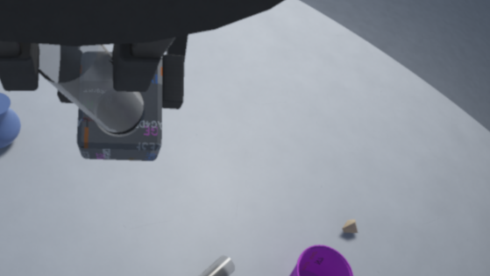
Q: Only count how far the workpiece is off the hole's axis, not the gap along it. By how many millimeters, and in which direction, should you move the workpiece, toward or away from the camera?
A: 8.3 mm away from the camera

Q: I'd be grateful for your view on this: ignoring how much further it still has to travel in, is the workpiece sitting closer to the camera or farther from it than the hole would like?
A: closer

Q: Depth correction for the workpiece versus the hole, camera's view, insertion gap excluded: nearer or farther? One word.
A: farther

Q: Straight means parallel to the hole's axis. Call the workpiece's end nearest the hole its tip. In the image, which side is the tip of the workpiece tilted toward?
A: Right

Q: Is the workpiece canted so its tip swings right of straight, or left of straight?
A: Right

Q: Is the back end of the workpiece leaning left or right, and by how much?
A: Left, 17°
